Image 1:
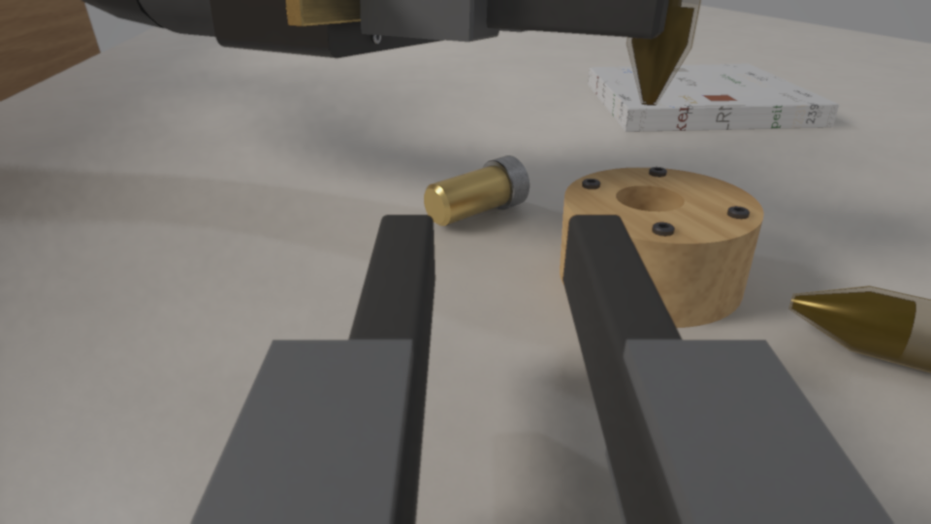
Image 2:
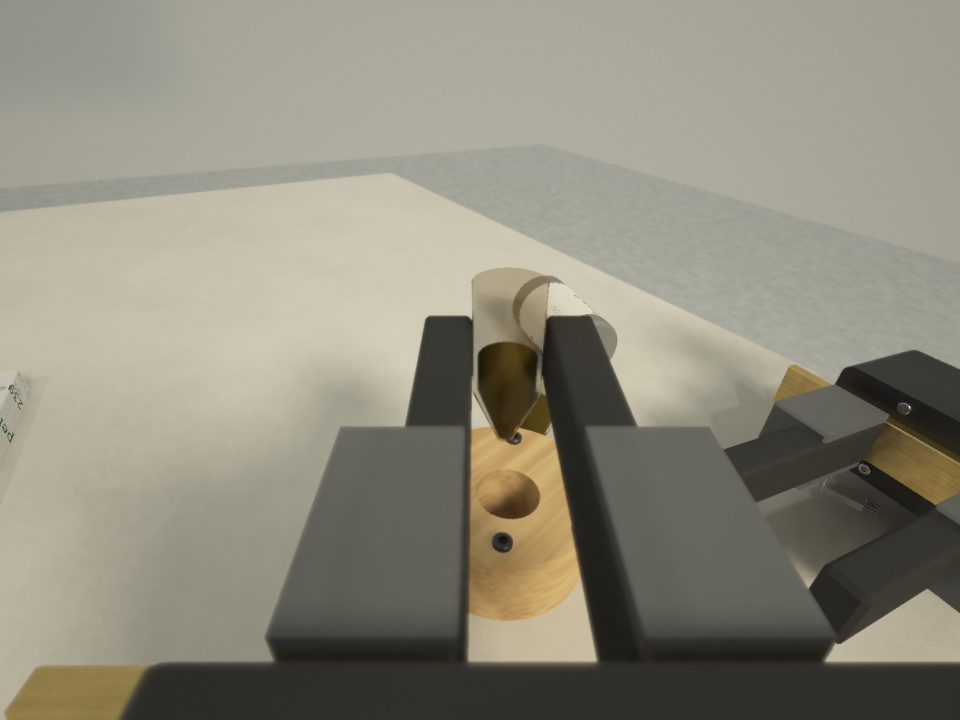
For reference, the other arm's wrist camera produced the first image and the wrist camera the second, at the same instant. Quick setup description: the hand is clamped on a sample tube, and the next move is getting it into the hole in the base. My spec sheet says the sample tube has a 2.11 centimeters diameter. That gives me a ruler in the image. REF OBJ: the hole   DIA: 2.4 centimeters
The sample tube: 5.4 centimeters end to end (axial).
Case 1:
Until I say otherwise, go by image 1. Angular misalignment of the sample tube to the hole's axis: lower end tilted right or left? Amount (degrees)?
left, 2 degrees

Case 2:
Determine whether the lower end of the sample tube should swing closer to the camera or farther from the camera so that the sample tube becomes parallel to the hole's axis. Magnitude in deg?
farther, 4 degrees

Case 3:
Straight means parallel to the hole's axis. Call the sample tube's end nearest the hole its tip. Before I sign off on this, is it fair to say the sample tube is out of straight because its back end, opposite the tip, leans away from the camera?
Yes

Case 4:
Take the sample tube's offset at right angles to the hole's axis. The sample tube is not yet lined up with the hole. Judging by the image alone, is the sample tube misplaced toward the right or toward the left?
Toward the left

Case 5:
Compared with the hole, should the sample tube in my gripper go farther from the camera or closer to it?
It should go closer to the camera.

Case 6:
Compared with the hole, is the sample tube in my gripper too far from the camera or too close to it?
It's too far from the camera.
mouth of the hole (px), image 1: [649, 198]
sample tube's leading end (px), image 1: [648, 104]
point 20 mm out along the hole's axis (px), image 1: [657, 144]
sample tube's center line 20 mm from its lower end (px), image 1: [659, 42]
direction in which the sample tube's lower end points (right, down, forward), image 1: [-0.03, 0.89, 0.45]
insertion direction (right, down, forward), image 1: [0.02, 0.87, 0.49]
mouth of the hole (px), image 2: [508, 493]
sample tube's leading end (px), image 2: [504, 436]
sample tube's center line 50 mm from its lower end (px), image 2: [509, 296]
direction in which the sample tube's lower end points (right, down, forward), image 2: [0.00, 0.85, 0.52]
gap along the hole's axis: 32 mm
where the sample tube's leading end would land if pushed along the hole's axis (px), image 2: [496, 503]
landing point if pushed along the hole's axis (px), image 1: [637, 191]
